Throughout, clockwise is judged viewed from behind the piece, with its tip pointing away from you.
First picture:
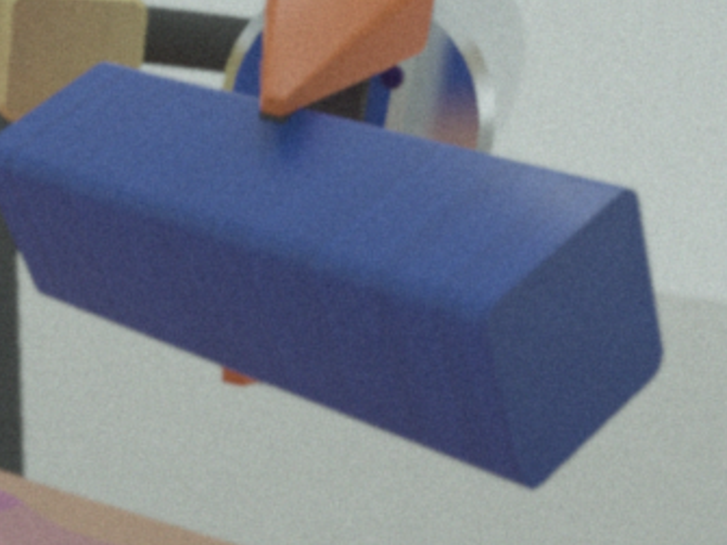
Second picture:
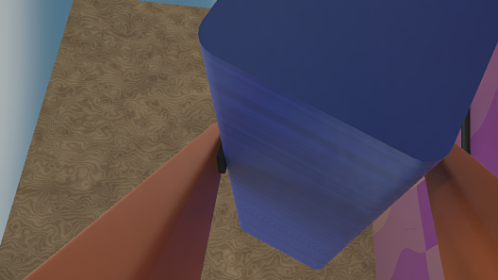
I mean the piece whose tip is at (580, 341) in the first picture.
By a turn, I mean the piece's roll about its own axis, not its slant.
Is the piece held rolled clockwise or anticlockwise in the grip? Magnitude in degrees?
clockwise, 27°
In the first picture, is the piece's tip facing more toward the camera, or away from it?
toward
